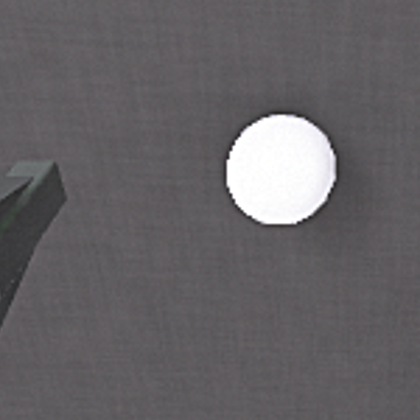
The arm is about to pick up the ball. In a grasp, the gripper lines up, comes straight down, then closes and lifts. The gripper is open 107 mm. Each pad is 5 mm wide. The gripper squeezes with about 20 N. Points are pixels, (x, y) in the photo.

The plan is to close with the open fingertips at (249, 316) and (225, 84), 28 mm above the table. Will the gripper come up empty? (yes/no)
yes
